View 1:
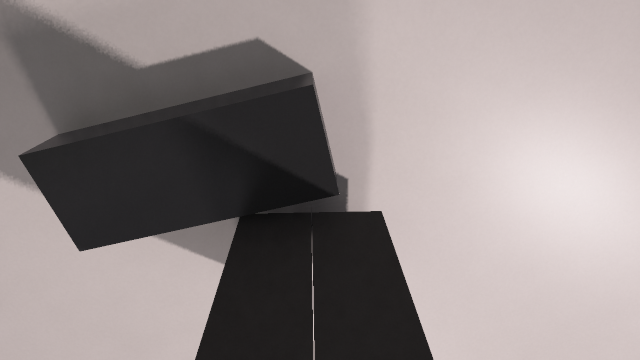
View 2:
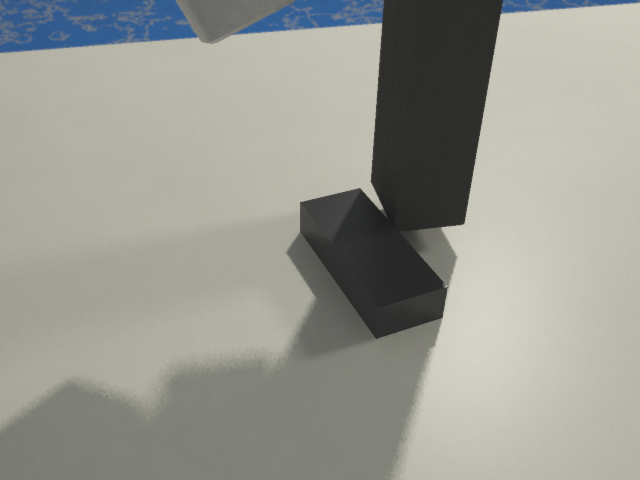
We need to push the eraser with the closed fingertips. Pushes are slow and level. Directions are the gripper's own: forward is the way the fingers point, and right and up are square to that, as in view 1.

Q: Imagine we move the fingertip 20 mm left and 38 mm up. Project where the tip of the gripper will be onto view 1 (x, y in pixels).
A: (191, 77)

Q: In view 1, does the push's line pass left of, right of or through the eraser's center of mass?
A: Right of it

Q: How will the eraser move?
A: It slides, and turns counterclockwise by about 60° (seen from above).

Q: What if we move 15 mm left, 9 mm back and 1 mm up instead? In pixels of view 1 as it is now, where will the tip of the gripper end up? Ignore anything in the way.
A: (236, 282)
